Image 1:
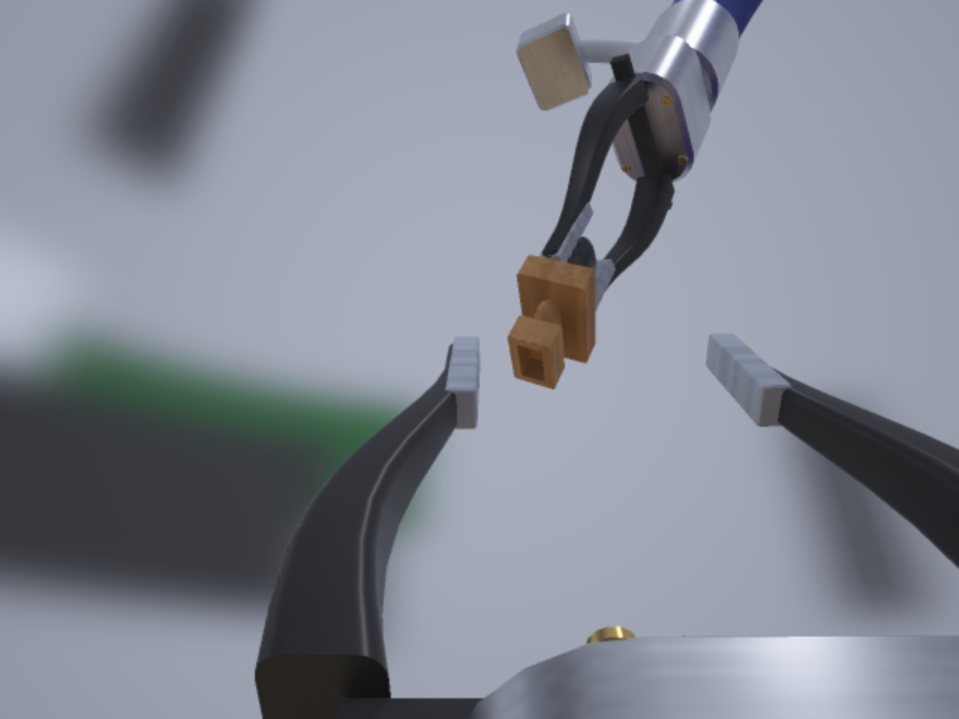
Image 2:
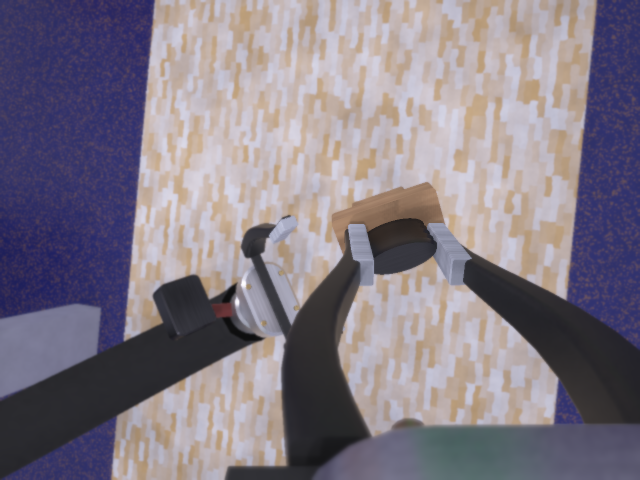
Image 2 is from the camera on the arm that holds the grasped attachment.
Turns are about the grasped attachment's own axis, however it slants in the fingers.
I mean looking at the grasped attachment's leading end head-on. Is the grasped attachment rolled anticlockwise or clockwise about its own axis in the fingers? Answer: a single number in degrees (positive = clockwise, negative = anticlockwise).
+19
